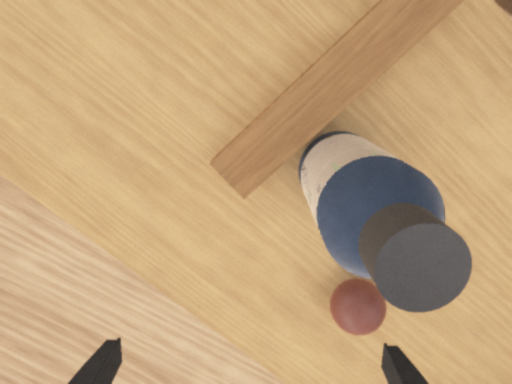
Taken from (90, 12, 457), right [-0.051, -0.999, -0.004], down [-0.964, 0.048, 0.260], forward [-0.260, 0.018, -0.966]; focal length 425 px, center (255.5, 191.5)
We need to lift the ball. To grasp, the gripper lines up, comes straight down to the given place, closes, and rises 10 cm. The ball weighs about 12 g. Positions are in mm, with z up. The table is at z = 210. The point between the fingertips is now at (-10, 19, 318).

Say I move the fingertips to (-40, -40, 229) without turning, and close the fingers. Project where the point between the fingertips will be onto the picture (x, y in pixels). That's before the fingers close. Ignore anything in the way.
(356, 298)

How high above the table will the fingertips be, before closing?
19 mm

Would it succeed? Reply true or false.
true
